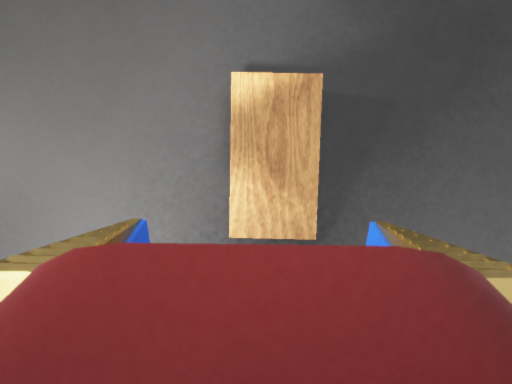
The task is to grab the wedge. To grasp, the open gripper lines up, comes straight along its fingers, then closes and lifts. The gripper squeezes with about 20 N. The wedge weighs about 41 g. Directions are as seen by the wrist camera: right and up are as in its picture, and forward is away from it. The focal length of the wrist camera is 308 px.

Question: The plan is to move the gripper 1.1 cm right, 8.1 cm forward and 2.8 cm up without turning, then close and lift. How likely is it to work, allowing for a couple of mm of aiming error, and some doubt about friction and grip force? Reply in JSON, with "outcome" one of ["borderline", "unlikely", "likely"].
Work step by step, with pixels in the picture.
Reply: Open fingertips: [213, 170] and [338, 172]
Their height above the table: 0.8 cm
Way in: clear.
The fingers overlap it by 0.6 cm from their tips.
Width at the pads: 5.3 cm
Once gripped, the pads press on it head-on.
Weight: about 41 g
Center of mass: [274, 139]
The pads can hold that.
Answer: {"outcome": "likely"}
